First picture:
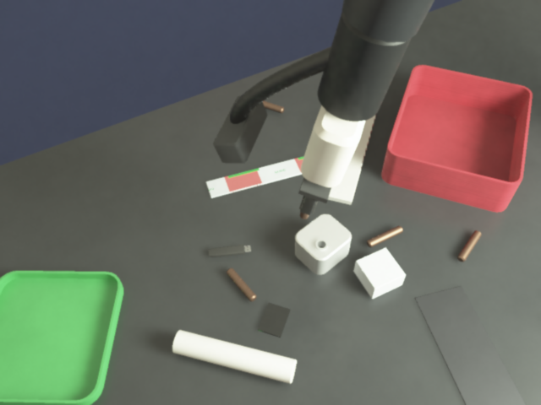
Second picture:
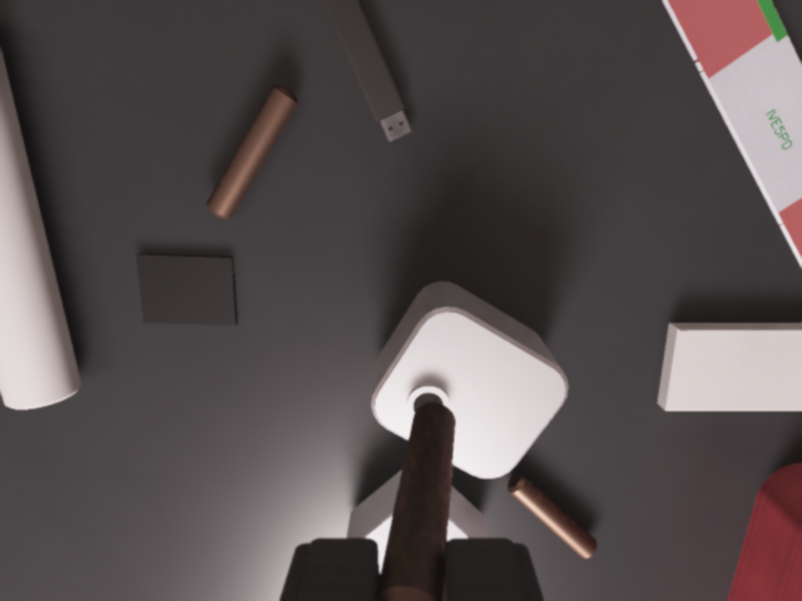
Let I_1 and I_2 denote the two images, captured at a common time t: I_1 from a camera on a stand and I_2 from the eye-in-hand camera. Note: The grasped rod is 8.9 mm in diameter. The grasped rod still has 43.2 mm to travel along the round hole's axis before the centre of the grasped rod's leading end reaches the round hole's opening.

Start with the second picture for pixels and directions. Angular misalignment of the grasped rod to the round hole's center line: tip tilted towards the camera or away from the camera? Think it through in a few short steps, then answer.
If it were straight, the grasped rod would be seen about 29° from end-on
It's seen about 35° from end-on
Its rear end leans 35 - 29 = 6° away from the camera, so its tip points towards the camera
Answer: Towards
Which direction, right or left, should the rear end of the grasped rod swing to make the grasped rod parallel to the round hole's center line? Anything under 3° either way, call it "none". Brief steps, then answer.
Tip at x=434, y=417
30 mm back along its center line: x=418, y=531
If it were straight, that would be at x=443, y=517
The difference has a component of 25.9 px left
At about 6.62 px/mm, that's 25.9 / 6.62 = 3.9 mm
Its rear end leans asin(3.9 / 30) = 7° that way, so its tip points right
Answer: Right
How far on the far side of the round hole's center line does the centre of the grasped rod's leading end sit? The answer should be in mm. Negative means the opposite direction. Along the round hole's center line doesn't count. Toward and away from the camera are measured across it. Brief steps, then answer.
The second picture: tip at x=434, y=417, round hole at x=428, y=406
The first picture: tip at x=304, y=215, round hole at x=321, y=244
Let g be the gap along the axis, d the offset away from the second picture's camera, and s the offset to the right in the second picture
s ≈ 1.4 mm
In the second picture it looks 2.3 mm out along the axis: 0.47 g + 0.88 d - 0.01 s = 2.3
In the first picture it looks 26.0 mm out along the axis: 0.54 g - 0.07 d + 0.84 s = 26.0
Solving: g = 43.3 mm, d = -20.5 mm
Answer: -20.5
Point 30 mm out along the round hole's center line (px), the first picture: x=323, y=228
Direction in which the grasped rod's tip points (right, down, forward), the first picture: [-0.04, 0.48, 0.88]
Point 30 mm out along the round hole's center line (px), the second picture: x=432, y=466
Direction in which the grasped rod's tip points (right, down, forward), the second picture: [0.12, -0.37, 0.92]
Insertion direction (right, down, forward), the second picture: [0.00, -0.28, 0.96]
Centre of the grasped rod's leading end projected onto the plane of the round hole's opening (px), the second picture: x=428, y=341
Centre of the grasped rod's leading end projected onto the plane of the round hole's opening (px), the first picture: x=302, y=239
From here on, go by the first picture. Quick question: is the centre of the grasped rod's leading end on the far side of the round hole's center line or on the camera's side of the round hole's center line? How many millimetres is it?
3.6 mm to the far side
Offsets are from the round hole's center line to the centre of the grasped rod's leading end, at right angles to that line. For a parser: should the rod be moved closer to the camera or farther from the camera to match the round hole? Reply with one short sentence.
It should be moved closer to the camera.
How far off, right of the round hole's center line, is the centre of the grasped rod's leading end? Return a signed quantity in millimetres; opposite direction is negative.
-20.2
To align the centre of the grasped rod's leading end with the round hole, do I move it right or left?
Right
